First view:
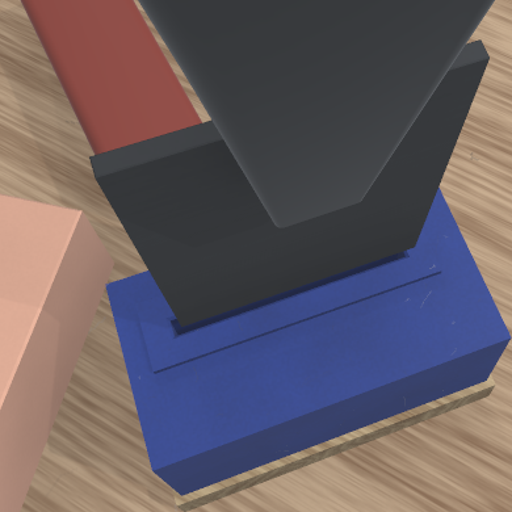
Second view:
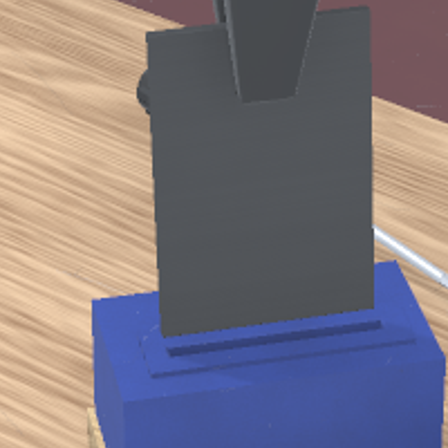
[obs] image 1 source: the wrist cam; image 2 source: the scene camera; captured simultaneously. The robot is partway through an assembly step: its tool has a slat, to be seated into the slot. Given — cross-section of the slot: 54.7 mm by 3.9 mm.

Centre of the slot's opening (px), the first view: (290, 287)
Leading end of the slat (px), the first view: (298, 280)
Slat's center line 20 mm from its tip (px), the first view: (298, 251)
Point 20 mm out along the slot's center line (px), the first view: (284, 251)
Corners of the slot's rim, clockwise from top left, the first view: (169, 319), (399, 241), (405, 255), (174, 335)
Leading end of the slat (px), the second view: (267, 320)
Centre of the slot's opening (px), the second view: (276, 336)
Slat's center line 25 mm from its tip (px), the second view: (265, 231)
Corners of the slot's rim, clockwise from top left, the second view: (167, 346), (380, 318), (384, 327), (170, 355)
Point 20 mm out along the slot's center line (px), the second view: (277, 270)
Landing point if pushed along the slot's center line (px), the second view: (267, 335)
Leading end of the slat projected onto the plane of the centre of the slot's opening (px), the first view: (299, 287)
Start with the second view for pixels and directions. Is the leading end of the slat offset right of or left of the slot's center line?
Left
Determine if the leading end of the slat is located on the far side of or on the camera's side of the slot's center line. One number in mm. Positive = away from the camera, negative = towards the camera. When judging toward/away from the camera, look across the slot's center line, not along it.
0.4
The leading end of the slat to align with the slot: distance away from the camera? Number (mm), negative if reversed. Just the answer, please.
-0.4
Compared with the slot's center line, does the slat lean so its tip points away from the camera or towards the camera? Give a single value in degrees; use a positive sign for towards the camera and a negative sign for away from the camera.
6
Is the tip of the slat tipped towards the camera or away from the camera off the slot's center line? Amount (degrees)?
6° towards
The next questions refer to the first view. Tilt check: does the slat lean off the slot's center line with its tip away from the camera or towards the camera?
Away
